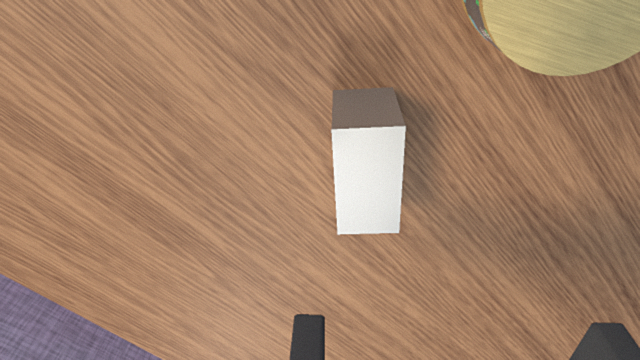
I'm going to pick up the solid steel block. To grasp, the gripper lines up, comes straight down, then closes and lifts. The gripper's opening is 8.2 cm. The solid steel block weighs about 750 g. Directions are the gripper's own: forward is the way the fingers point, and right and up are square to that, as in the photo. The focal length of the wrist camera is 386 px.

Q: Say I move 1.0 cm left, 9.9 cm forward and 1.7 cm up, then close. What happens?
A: It's held firmly, and lifts cleanly.

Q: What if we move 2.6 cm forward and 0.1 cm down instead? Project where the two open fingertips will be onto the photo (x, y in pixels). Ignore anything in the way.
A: (326, 278) and (541, 284)
